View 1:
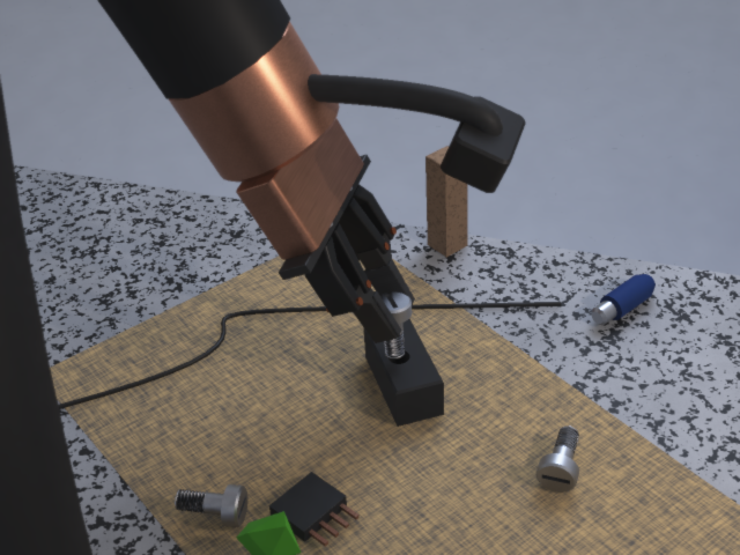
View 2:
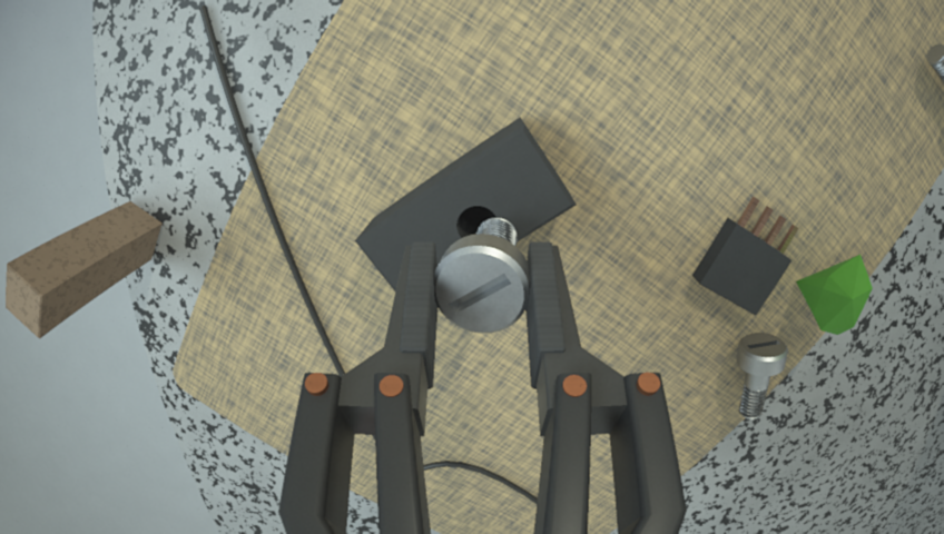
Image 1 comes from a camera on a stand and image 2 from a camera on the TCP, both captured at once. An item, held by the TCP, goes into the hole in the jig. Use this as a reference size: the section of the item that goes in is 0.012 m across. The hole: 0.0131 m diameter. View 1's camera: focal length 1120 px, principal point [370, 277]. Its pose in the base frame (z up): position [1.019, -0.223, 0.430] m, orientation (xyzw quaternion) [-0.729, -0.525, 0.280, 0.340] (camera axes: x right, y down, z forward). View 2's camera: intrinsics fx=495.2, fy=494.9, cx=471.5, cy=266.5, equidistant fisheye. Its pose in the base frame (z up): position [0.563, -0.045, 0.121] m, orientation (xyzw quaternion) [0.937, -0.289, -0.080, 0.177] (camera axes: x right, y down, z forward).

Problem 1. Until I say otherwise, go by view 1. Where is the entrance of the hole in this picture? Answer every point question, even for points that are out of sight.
[399, 356]

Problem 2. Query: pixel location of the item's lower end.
[394, 353]

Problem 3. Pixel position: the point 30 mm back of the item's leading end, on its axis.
[392, 311]

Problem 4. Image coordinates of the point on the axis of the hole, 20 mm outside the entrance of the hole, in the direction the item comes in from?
[397, 331]

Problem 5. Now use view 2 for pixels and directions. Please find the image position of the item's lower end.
[497, 235]

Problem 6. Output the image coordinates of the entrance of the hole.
[477, 225]

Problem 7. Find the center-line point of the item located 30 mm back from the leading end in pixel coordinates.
[483, 280]

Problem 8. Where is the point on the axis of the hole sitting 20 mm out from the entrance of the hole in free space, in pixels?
[474, 247]

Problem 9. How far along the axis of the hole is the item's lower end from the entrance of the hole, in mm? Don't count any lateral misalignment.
8 mm

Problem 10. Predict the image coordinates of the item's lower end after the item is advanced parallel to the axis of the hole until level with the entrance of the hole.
[497, 227]

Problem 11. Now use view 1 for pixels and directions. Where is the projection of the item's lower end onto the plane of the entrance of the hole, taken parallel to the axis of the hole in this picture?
[395, 363]

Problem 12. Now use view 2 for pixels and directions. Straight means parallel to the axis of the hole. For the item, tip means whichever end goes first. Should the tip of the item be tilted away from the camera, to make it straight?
Yes

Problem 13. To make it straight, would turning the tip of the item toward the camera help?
No

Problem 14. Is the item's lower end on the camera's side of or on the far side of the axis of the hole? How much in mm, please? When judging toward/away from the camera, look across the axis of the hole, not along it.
0 mm

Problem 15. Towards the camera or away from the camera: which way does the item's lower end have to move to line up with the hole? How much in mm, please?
0 mm

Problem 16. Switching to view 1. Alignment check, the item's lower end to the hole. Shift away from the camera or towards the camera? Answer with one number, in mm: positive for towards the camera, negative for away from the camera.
-6

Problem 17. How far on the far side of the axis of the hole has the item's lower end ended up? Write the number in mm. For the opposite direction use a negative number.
-6

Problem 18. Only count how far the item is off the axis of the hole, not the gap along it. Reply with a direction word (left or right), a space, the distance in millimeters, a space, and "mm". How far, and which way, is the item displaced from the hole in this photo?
left 2 mm

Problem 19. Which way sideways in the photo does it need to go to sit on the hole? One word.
right
